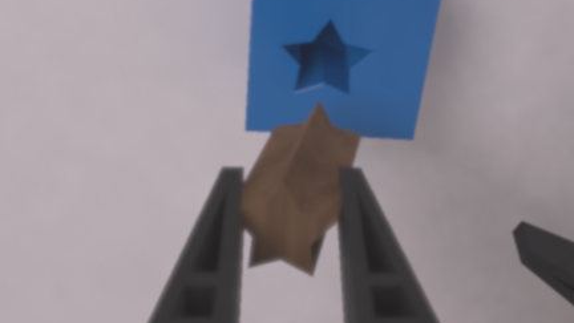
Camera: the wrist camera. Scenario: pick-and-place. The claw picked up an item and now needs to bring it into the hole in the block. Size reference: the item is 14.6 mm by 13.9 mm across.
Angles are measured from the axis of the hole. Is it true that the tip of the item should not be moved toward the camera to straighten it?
No

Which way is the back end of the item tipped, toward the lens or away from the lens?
Toward the lens

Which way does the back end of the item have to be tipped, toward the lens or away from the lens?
Away from the lens

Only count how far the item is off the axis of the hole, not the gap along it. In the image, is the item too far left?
Yes

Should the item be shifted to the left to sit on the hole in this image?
No

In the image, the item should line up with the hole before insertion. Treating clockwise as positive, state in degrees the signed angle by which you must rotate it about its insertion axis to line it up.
+4°

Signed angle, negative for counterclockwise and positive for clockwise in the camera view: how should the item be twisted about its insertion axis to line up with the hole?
4°

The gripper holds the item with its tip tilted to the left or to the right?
The tip is tilted to the right.

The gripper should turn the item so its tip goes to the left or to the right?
So the tip goes to the left.

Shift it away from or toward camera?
Toward

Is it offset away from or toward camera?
Away
